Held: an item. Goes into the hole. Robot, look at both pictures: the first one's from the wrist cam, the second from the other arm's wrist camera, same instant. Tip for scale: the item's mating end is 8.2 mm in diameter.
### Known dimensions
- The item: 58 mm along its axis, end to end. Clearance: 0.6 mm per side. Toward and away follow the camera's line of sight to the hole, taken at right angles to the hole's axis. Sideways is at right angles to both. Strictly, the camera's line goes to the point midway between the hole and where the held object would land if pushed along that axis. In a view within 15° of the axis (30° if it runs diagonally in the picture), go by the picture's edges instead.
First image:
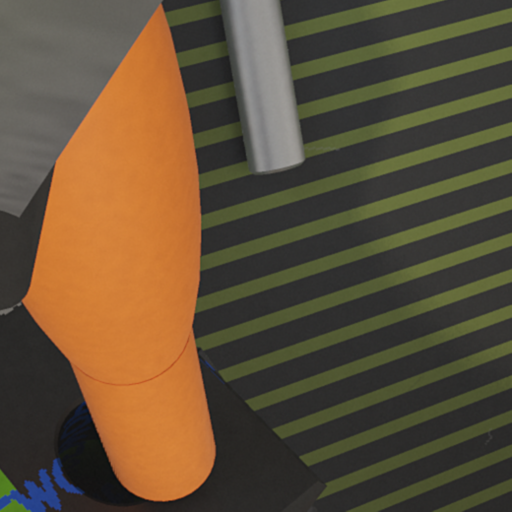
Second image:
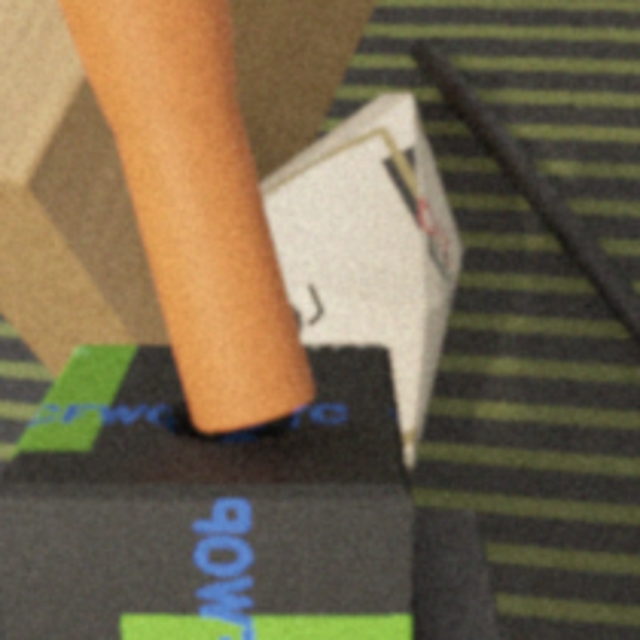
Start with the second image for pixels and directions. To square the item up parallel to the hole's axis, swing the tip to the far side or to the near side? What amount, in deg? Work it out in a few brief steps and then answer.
If it were straight, the item would be seen about 69° from end-on
It's seen about 81° from end-on
Its back end leans 81 - 69 = 12° to the far side, so its tip points to the near side
So: 12 degrees to the far side
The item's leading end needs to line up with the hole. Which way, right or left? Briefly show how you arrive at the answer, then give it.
Tip at (256, 412), hole at (230, 415)
Gap along the axis ≈ 1.3 mm
Pushed straight in, it lands at (257, 430)
Its miss has a component of 26.3 px right
Scale that way ≈ 14.8 px/mm
Offset = 26.3 / 14.8 = 1.8 mm
So: Left
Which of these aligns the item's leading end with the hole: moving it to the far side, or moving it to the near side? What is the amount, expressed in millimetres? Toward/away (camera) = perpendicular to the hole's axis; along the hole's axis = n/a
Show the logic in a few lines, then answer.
The second image: tip at (256, 412), hole at (230, 415)
The first image: tip at (162, 452), hole at (116, 445)
Let g be the gap along the axis, d the offset away from the second image's camera, and s the offset to the right in the second image
s ≈ 1.8 mm
In the second image it looks 0.2 mm out along the axis: 0.93 g + 0.36 d = 0.2
In the first image it looks 3.5 mm across the axis (right is positive): -0.9 d + 0.44 s = 3.5
Solving: g = 1.4 mm, d = -3.0 mm
So: 3.0 mm to the far side
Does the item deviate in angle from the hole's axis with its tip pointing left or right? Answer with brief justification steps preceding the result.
Tip at (256, 412)
20 mm back along its center line: (176, 118)
If it were straight, that would be at (249, 109)
The difference has a component of 74.2 px left
At about 15.68 px/mm, that's 74.2 / 15.68 = 4.7 mm
Its back end leans asin(4.7 / 20) = 14° that way, so its tip points right
So: Right
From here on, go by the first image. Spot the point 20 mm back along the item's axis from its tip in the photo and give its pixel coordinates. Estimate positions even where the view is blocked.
(125, 325)
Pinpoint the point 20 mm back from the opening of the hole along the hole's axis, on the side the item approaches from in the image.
(165, 312)
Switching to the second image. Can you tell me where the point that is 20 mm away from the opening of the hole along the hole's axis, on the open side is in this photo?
(222, 124)
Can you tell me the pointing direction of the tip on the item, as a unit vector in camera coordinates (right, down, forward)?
[0.26, 0.96, 0.08]
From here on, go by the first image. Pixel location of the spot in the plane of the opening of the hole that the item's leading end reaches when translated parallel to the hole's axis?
(159, 459)
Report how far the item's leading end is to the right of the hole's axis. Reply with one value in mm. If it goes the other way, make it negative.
3.5
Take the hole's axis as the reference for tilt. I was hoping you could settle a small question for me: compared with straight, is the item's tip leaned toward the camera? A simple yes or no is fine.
No
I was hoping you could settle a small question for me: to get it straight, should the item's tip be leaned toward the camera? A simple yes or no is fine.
Yes
